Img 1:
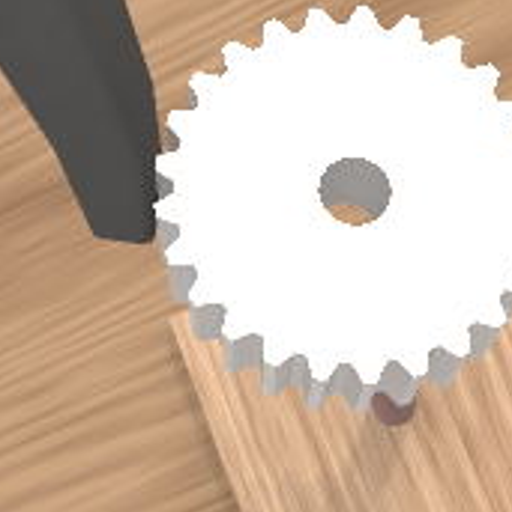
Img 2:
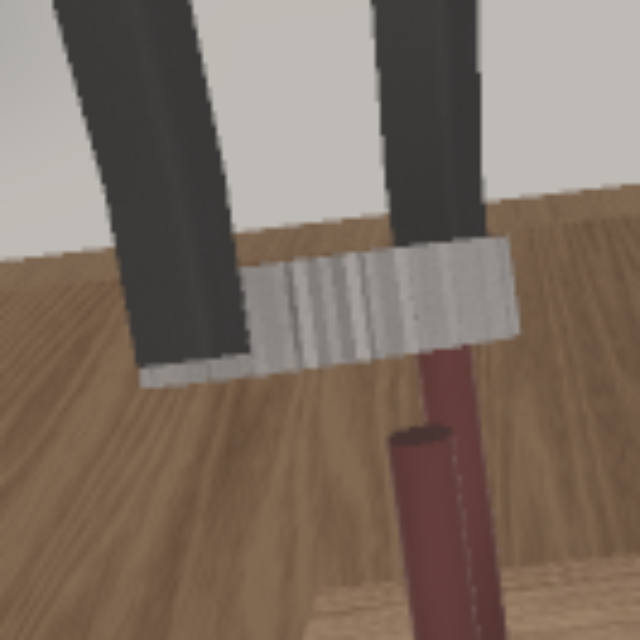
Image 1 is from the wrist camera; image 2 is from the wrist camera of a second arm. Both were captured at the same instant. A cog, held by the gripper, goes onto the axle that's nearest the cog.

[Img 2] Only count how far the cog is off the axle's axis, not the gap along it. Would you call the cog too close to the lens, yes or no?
No
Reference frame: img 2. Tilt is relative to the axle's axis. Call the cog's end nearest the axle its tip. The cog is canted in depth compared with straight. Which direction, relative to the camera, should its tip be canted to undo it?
Away from the camera
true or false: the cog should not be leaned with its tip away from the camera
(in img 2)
false
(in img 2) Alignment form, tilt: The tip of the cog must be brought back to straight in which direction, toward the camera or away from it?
The tip must be brought back 13° away from the camera.
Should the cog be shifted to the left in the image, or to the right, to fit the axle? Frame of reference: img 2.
It should be shifted to the right.
